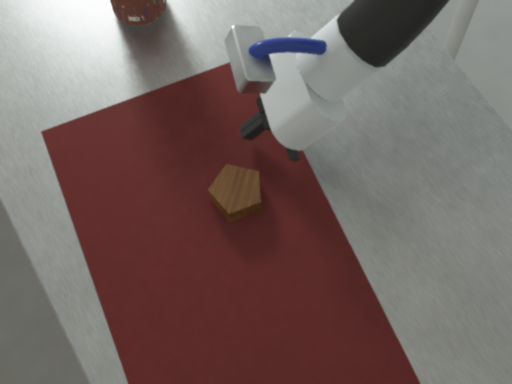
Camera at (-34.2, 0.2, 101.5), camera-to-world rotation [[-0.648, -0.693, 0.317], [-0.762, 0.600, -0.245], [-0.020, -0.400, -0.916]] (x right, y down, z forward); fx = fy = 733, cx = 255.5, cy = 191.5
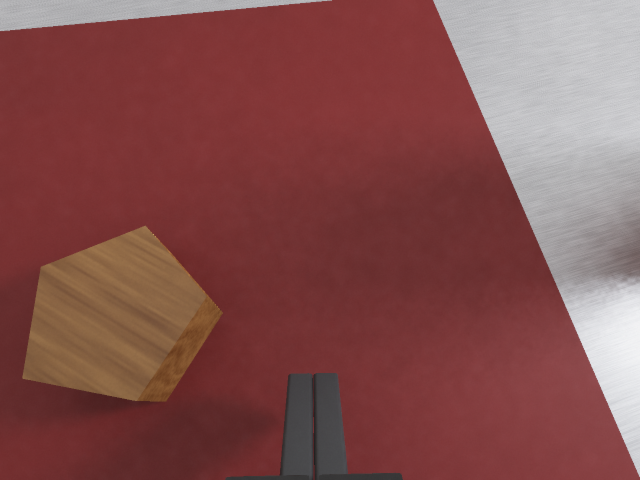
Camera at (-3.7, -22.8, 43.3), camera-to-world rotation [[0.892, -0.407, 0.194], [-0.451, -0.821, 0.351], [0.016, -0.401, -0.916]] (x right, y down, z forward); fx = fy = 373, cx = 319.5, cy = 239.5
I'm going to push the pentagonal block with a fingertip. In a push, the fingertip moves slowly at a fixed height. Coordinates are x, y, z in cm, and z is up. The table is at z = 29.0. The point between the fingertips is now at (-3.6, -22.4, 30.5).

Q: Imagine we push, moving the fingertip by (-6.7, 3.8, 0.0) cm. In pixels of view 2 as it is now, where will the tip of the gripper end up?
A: (72, 377)

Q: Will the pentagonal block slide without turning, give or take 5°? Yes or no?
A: No
